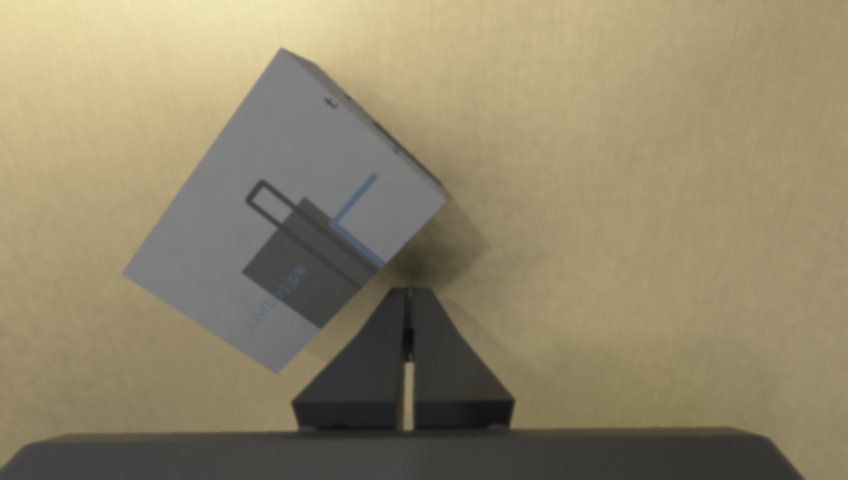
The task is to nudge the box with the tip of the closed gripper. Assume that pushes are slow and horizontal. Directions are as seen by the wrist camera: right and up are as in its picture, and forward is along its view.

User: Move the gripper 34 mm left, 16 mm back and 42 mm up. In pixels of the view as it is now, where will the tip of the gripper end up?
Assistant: [299, 179]

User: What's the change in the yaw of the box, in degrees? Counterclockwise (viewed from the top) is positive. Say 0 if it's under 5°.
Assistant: 30

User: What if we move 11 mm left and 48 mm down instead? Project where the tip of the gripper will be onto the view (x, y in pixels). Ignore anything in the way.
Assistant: [380, 438]

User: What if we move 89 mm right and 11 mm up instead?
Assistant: [662, 273]

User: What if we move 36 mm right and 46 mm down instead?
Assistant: [512, 432]

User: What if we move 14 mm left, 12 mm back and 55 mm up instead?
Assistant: [366, 141]
